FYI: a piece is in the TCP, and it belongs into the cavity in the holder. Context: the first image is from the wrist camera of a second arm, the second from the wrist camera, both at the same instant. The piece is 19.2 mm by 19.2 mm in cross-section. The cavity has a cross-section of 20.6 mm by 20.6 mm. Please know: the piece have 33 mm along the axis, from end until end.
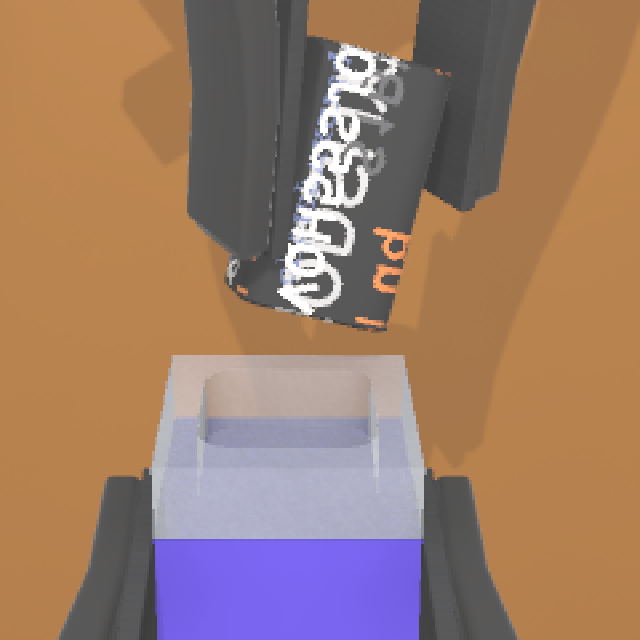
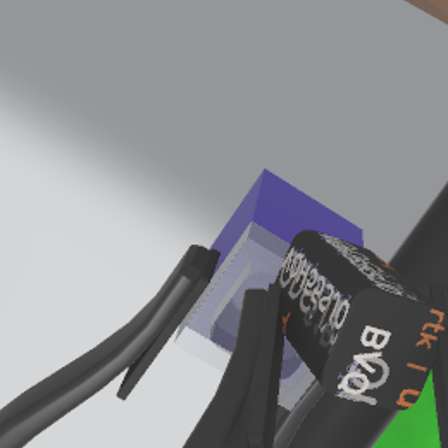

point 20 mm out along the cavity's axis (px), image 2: (262, 379)

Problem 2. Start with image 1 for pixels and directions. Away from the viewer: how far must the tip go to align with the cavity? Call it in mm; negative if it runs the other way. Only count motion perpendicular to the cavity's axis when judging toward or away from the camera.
-17.0

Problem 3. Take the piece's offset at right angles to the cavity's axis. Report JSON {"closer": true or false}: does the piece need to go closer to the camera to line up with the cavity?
{"closer": true}
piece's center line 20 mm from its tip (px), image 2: (358, 321)
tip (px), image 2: (321, 282)

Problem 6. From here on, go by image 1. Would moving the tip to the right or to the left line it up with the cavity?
left

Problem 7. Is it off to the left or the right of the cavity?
right

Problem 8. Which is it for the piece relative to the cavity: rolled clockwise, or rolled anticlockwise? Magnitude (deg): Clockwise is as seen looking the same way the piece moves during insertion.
9 degrees anticlockwise

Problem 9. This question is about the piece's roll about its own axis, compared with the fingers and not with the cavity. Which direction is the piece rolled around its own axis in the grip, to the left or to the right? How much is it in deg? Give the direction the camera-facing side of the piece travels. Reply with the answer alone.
25 degrees left
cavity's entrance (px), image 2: (269, 327)
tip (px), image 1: (302, 307)
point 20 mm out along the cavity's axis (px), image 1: (288, 246)
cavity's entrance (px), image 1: (288, 406)
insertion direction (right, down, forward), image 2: [0.00, -0.31, 0.95]

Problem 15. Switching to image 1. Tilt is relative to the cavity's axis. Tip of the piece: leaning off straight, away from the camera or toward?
Toward

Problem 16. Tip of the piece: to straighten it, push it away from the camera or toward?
Away
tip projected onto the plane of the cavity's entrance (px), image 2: (322, 270)
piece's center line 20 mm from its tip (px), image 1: (341, 155)
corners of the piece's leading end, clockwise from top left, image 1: (219, 279), (355, 311), (391, 336), (241, 302)
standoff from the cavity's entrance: 5.6 mm

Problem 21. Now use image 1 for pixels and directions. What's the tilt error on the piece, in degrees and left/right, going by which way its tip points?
14° left
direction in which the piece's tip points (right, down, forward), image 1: [-0.25, 0.97, 0.07]
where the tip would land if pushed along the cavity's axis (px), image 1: (302, 347)
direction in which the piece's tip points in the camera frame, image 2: [-0.35, -0.22, 0.91]

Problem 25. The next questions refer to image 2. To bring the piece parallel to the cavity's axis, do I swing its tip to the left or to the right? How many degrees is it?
20 degrees right
